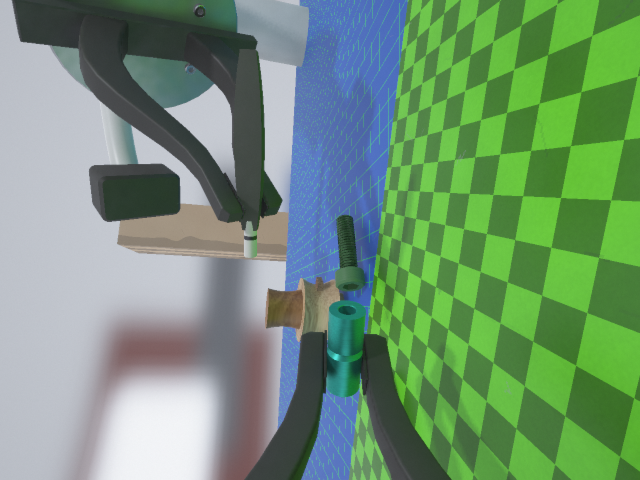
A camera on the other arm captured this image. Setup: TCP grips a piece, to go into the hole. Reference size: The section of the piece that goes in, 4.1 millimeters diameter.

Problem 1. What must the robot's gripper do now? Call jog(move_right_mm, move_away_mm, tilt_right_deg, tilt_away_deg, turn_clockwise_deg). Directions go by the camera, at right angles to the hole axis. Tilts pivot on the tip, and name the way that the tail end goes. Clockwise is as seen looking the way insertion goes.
jog(26.5, -33.0, -1, -3, 0)

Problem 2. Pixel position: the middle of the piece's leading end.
[250, 255]

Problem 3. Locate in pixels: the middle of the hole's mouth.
[347, 309]

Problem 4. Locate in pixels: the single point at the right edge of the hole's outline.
[356, 309]

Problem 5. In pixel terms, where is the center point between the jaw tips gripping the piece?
[254, 214]

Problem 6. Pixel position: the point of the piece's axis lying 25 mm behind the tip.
[250, 177]

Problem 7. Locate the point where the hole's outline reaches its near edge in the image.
[348, 314]

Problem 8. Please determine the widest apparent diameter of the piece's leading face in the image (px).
13 px

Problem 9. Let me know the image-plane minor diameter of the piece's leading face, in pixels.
4 px

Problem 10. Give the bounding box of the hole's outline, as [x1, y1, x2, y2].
[338, 305, 356, 314]

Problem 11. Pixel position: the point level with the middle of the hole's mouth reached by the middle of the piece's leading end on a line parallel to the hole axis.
[250, 256]
